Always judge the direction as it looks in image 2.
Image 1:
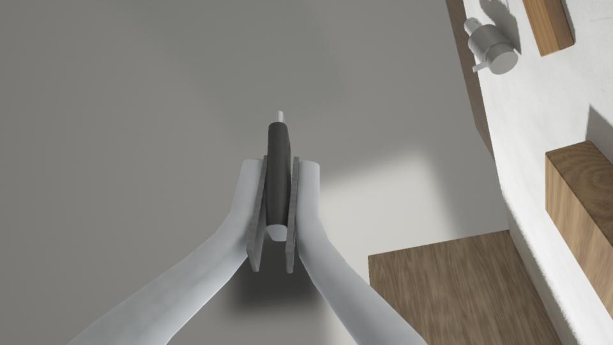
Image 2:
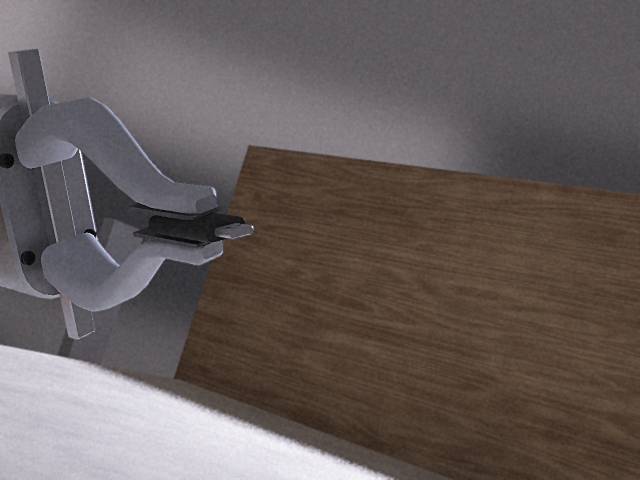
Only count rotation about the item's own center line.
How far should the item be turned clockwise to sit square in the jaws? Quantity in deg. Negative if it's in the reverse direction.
-4
